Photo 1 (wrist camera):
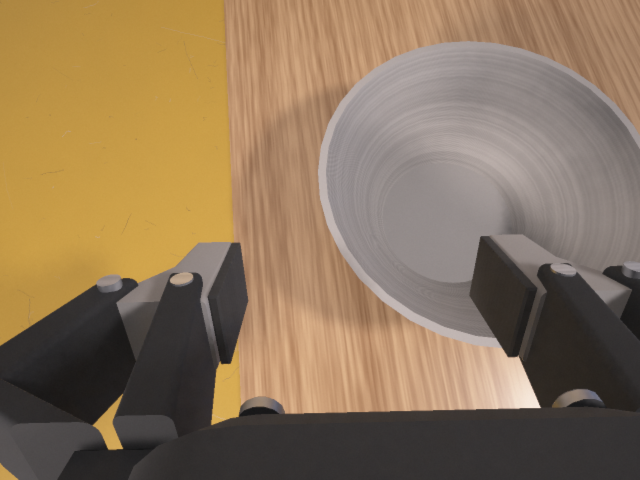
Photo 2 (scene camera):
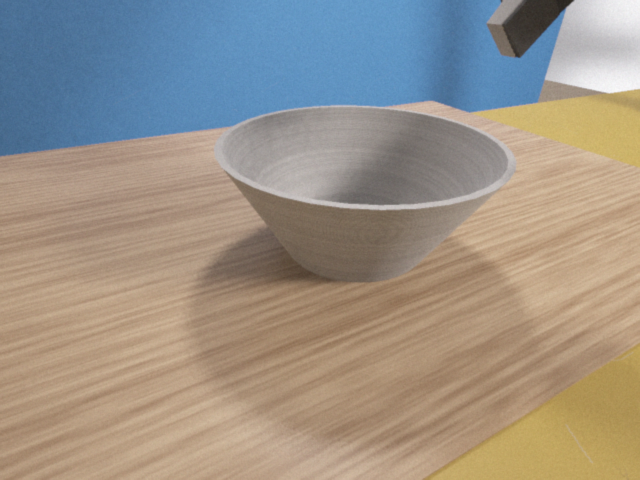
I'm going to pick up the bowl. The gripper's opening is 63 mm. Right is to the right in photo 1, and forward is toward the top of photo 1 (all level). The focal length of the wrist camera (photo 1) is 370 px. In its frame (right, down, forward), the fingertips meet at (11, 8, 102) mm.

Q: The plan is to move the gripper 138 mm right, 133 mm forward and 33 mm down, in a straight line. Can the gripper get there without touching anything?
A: Yes.

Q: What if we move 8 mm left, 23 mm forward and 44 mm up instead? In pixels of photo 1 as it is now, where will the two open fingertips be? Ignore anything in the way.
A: (156, 92) and (502, 82)

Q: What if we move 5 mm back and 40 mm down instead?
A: (266, 310) and (434, 306)
